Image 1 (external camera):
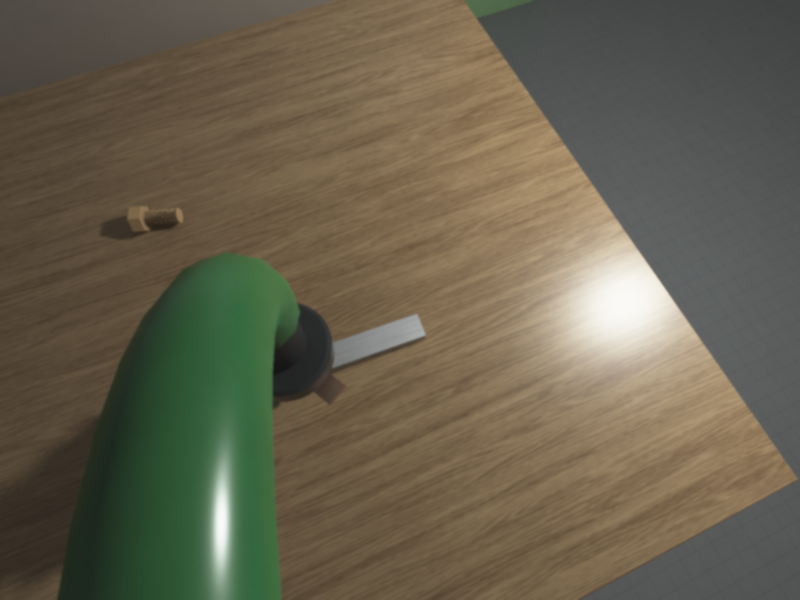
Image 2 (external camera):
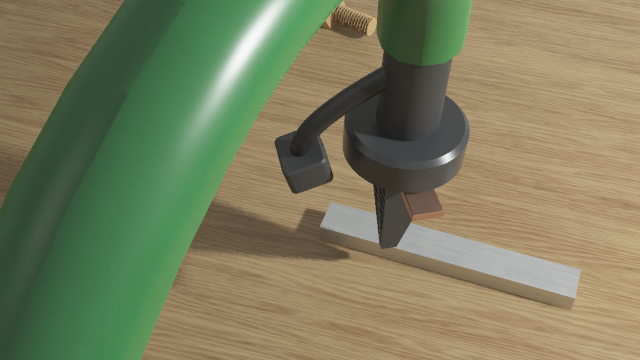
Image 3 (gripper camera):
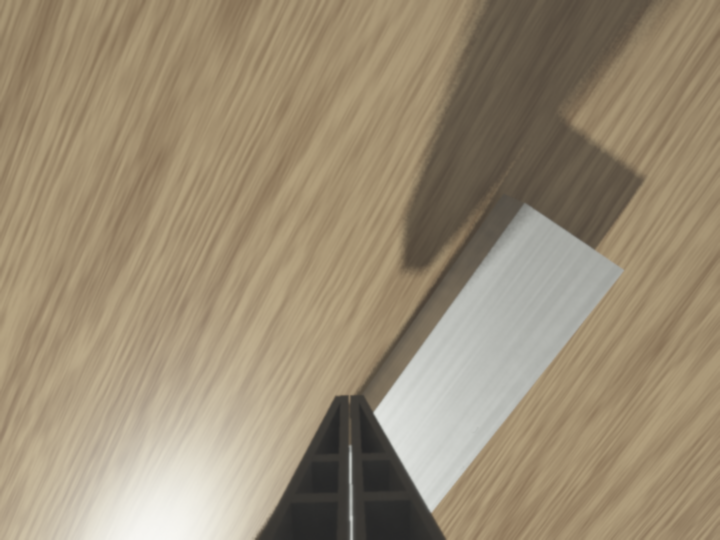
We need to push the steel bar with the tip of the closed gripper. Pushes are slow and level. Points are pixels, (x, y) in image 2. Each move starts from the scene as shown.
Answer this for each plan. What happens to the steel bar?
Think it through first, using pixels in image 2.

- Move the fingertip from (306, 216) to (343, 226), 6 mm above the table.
Center of mass: (446, 253)
The line of the push goes through the center of mass.
That leaves almost no lever to turn it.
Answer: It slides along with almost no turn.

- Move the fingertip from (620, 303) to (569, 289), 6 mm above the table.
Center of mass: (446, 253)
The line of the push goes through the center of mass.
That leaves almost no lever to turn it.
Answer: It slides along with almost no turn.

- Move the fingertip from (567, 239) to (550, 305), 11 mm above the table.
Center of mass: (446, 253)
Looking along the push, its line passes 87 mm left of the center of mass.
Pushing on the left turns it clockwise.
Answer: It slides, and turns clockwise by about 20° (seen from above).

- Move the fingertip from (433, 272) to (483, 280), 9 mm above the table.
Center of mass: (446, 253)
Looking along the push, its line passes 21 mm right of the center of mass.
The fingertip meets that side 81° from head-on, so it slides along it, and the force ends up near the center of mass.
Answer: It slides along with almost no turn.
